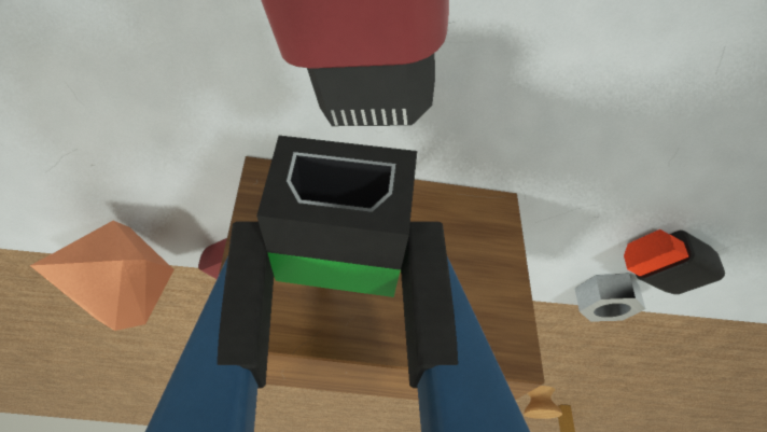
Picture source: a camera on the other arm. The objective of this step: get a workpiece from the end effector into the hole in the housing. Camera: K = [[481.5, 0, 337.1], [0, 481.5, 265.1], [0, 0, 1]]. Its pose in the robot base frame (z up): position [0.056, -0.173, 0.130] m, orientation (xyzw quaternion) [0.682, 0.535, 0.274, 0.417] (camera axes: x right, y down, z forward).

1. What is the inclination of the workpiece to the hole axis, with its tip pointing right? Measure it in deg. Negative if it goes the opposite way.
+11.1
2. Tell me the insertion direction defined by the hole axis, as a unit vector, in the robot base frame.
[0.96, -0.27, -0.06]
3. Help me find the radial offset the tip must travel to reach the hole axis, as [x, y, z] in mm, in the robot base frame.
[-1.4, -5.6, 3.4]
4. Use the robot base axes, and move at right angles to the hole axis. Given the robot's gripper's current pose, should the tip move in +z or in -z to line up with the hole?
+z
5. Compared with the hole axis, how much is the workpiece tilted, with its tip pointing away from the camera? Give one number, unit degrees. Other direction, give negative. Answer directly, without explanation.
+1.1
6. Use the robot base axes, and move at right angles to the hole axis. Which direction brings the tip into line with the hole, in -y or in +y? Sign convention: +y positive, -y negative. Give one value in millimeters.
-5.6
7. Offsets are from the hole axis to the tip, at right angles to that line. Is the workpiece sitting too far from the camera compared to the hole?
Yes
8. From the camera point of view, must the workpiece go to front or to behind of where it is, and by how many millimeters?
To front, 3.3 mm
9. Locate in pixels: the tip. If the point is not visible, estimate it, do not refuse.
[375, 103]
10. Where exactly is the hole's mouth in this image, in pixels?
[339, 182]
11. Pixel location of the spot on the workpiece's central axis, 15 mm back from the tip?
[361, 25]
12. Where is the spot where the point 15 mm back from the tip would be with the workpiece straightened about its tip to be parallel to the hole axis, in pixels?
[381, 22]
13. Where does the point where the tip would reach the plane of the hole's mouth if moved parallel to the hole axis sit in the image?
[369, 169]
